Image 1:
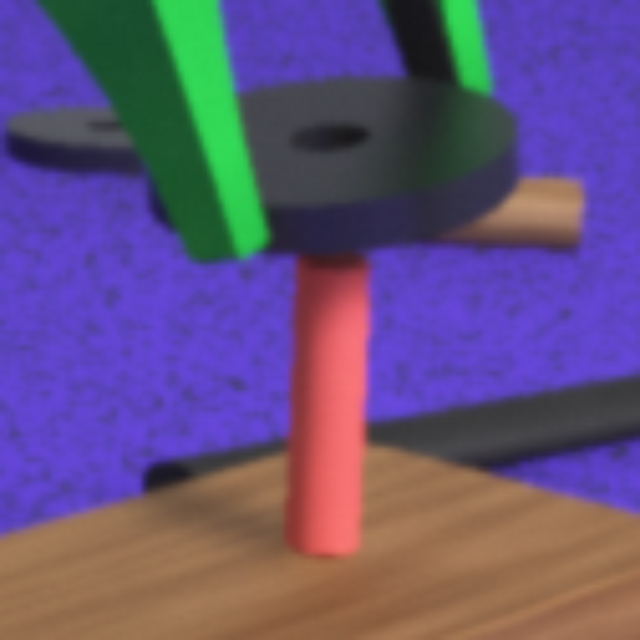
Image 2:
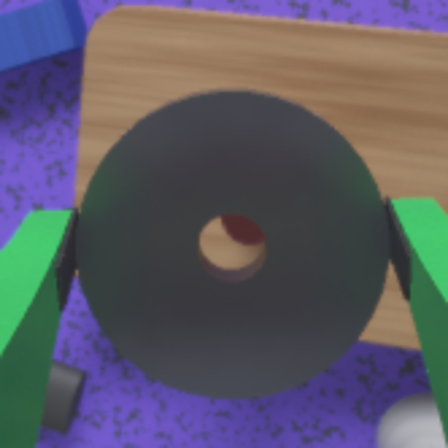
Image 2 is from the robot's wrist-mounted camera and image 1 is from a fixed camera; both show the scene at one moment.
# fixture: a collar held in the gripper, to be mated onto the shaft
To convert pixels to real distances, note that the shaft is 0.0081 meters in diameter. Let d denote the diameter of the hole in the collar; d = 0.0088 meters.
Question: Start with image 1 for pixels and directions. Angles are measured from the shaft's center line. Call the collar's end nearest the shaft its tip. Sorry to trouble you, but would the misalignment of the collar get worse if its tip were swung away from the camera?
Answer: Yes

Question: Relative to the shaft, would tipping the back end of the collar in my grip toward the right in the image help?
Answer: Yes

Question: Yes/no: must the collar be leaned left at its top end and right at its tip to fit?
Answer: no

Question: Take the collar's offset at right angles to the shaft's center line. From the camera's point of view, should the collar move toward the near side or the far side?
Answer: Toward the near side.
